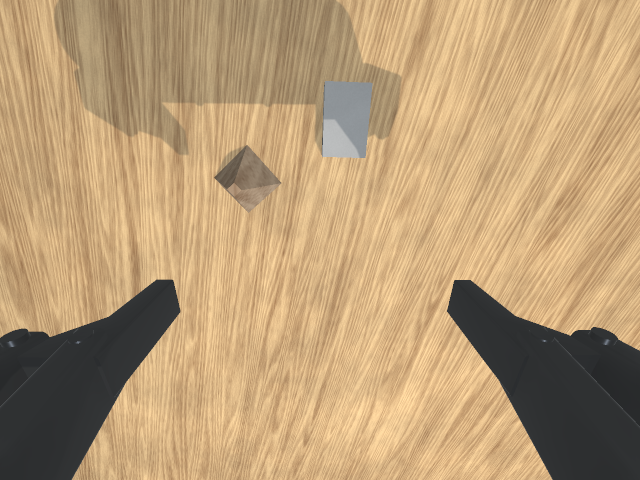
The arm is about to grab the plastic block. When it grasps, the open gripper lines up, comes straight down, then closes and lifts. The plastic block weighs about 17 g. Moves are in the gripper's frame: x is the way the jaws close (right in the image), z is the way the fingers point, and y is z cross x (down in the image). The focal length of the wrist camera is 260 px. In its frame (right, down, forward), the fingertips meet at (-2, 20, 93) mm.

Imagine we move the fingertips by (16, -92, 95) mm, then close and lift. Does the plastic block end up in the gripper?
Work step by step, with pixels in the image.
Open fingertips: (256, 58) and (429, 61)
Their height above the table: 8 mm
Way in: clear.
Between the pads: nothing. They close 5 mm to the side of it.
Answer: No

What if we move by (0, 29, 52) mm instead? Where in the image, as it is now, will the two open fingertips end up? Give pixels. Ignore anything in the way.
(231, 286) and (398, 286)

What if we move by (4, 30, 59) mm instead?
(240, 282) and (400, 282)

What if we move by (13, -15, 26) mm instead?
(231, 230) and (457, 231)

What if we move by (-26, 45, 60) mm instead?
(196, 301) and (351, 301)
